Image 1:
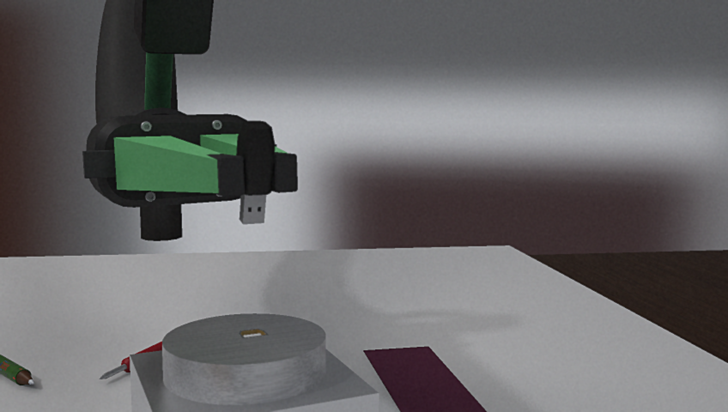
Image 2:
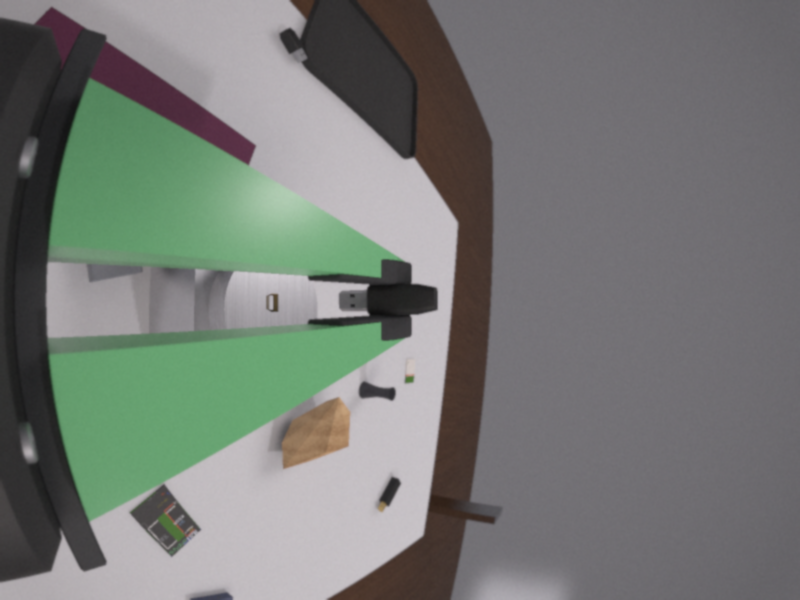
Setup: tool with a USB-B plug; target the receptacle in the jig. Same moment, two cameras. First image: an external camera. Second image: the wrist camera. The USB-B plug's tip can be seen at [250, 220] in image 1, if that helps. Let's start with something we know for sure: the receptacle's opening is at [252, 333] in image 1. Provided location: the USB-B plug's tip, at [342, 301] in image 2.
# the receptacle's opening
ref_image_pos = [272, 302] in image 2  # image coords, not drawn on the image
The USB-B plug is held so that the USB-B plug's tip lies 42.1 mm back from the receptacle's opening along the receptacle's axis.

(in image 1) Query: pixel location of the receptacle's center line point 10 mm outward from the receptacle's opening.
[252, 306]
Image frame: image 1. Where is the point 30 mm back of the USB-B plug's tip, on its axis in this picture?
[256, 140]
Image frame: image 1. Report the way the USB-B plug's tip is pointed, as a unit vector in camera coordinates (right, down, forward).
[-0.12, 0.93, 0.34]
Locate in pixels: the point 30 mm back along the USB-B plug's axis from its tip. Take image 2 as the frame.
[420, 299]
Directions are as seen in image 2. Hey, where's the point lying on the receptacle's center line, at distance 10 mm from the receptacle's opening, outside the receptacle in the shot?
[286, 302]
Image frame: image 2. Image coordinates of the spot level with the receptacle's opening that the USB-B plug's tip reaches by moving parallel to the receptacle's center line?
[271, 302]
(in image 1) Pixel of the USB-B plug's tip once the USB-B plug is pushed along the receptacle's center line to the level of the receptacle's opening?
[251, 332]
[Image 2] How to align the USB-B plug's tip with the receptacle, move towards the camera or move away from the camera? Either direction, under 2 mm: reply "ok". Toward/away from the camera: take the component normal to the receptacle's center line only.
ok
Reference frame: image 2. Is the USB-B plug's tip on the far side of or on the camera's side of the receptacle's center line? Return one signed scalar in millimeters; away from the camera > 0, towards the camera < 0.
-1
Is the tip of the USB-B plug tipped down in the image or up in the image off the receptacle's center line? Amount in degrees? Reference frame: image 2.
0°
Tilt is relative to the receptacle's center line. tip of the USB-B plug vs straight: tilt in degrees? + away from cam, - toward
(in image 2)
-14°
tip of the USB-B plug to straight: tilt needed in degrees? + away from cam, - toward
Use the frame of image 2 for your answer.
+14°
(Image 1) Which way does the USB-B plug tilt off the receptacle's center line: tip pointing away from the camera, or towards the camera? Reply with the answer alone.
away
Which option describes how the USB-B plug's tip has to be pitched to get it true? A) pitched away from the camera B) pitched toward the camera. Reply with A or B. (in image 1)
B
